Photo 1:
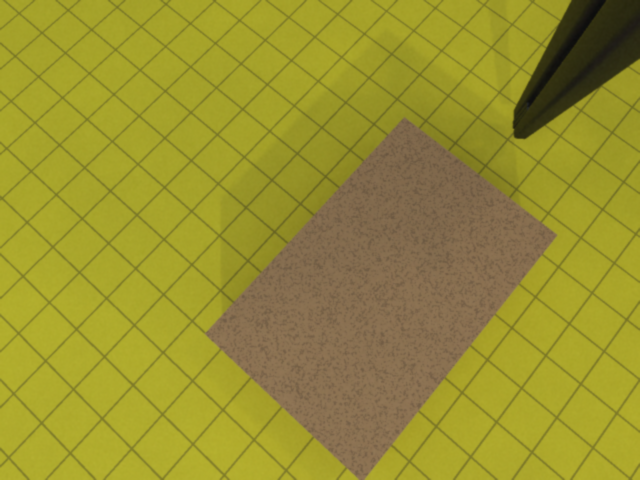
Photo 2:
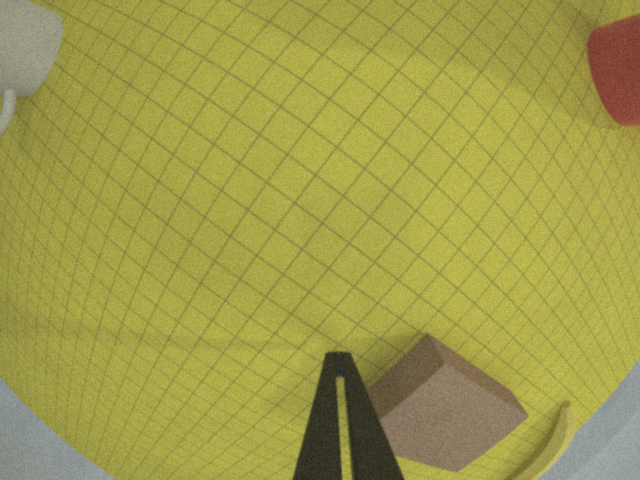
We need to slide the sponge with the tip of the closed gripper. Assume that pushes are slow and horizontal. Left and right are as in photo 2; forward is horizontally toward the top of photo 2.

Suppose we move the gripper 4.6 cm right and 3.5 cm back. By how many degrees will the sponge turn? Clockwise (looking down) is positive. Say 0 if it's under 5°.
0
